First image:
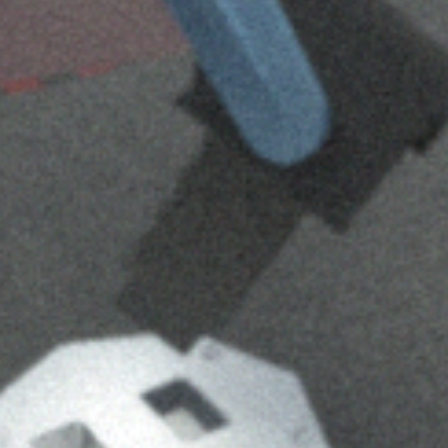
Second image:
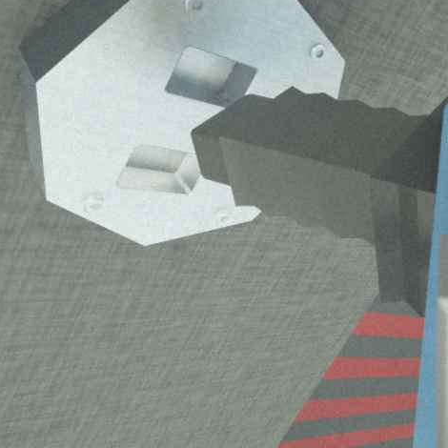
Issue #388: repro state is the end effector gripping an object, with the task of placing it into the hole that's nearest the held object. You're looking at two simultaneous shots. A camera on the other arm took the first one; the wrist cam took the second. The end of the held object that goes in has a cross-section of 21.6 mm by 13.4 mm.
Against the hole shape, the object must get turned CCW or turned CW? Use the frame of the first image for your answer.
CW
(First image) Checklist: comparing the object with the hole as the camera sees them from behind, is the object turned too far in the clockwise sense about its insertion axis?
No
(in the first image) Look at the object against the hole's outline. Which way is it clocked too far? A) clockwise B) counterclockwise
B
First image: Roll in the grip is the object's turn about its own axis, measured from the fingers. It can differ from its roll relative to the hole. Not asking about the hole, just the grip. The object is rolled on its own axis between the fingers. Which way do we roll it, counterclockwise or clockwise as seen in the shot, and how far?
Clockwise, 3°
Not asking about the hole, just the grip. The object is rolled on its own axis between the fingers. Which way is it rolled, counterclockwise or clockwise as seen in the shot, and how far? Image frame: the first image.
Counterclockwise, 3°
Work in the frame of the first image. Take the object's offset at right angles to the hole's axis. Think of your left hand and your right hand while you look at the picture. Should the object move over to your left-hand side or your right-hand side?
It should move over to the right-hand side.
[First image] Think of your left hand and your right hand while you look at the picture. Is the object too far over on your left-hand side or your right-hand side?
It's too far over on the left-hand side.
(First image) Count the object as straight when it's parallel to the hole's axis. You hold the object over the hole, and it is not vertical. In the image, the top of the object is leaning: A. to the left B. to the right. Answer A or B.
B
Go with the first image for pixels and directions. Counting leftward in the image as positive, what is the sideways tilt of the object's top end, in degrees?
-30°
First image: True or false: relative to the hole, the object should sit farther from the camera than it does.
False
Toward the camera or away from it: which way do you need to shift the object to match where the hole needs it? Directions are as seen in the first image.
Toward
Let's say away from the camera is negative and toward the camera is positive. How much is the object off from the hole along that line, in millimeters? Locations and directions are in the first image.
-4.0 mm
